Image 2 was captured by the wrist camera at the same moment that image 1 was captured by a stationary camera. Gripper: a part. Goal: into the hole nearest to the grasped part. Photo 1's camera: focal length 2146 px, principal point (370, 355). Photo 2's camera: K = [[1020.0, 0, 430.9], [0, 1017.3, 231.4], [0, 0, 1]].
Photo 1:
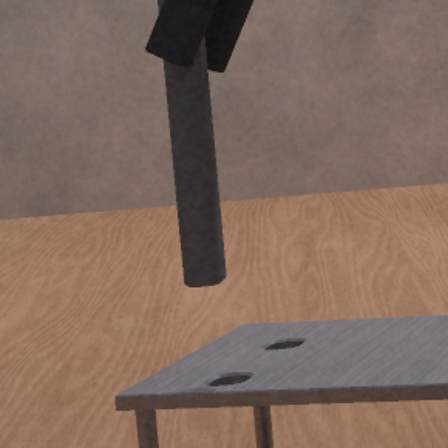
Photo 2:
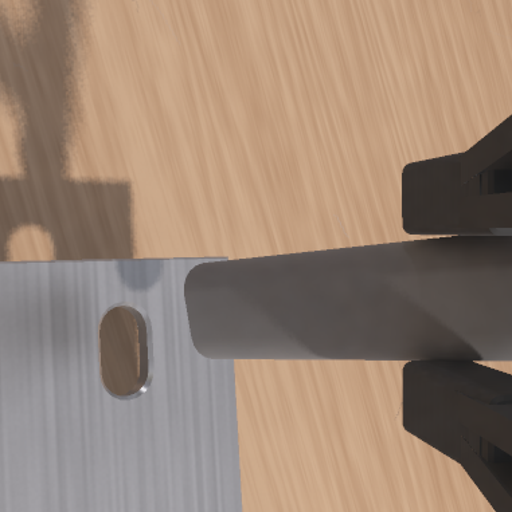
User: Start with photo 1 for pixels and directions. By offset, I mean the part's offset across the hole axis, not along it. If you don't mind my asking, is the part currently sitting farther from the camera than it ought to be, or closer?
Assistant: closer
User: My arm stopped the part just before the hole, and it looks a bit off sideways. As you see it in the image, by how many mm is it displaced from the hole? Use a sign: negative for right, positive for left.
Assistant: +3.5 mm
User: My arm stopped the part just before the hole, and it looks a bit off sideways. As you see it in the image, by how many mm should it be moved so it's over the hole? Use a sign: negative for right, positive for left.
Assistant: -3.5 mm
